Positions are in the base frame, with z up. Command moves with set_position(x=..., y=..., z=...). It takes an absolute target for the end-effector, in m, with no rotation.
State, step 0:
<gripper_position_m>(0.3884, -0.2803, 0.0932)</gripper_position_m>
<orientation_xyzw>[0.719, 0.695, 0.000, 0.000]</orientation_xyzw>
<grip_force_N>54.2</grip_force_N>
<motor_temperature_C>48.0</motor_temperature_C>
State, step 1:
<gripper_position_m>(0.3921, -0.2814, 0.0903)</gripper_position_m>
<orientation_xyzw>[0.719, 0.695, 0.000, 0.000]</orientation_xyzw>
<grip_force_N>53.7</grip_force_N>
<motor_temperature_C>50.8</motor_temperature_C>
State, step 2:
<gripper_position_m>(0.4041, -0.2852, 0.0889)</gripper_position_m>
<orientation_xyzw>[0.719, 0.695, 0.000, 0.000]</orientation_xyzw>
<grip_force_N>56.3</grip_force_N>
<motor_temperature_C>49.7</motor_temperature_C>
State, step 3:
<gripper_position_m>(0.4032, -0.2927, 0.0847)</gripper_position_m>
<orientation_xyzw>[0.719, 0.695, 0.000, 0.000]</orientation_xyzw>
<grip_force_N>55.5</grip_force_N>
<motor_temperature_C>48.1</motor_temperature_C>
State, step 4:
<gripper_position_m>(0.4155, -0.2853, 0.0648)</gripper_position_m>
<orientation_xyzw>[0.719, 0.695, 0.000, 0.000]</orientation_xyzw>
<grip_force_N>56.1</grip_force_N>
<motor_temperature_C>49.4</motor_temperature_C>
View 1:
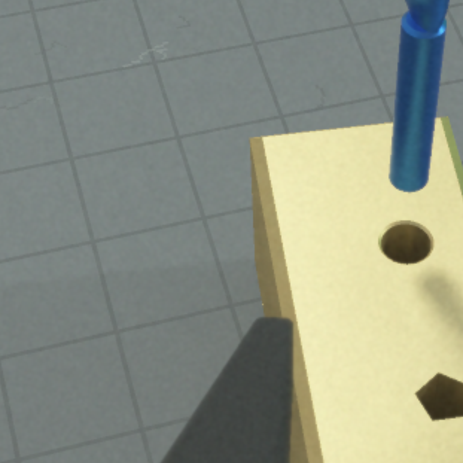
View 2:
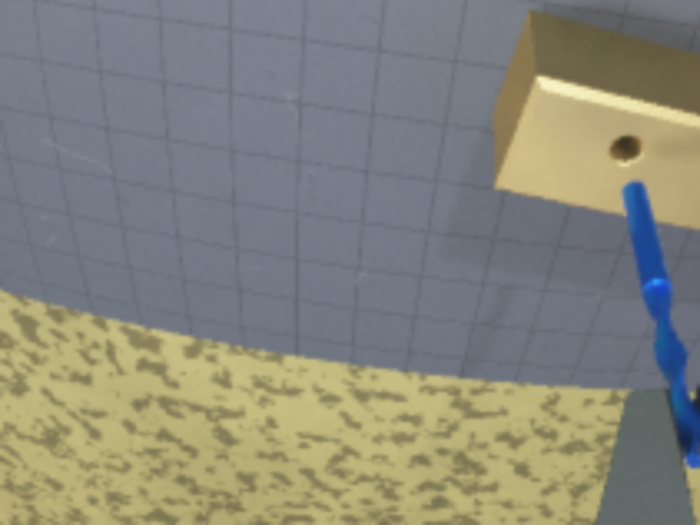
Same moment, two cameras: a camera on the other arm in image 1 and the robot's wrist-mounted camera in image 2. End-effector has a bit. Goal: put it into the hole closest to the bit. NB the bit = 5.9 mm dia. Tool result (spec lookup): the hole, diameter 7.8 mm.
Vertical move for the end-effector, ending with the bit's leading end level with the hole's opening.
set_position(x=0.4155, y=-0.2853, z=0.0505)
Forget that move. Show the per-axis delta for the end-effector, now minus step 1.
(0.0234, -0.0039, -0.0255)
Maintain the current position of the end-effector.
set_position(x=0.4155, y=-0.2853, z=0.0648)
